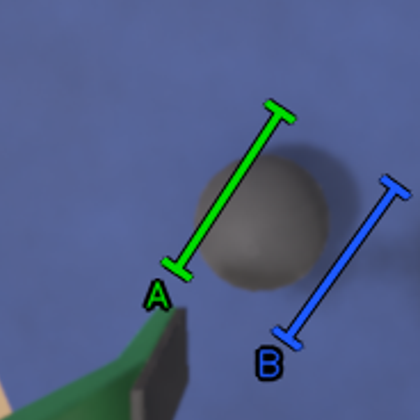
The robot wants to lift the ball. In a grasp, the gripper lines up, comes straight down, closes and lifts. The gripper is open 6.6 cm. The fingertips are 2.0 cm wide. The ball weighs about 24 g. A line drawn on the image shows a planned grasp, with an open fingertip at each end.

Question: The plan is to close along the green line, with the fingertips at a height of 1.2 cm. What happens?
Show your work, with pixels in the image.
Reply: Open fingertips: [176, 269] and [280, 111]
Way in: clear.
The fingers overlap it by 3.0 cm from their tips.
Width at the pads: 4.0 cm
Once gripped, the pads press on it about 20° from head-on.
Weight: about 24 g
Center of mass: [263, 221], 1.4 cm horizontally from the middle of where it's gripped
The pads can hold that.
Answer: It's held firmly, and lifts cleanly.
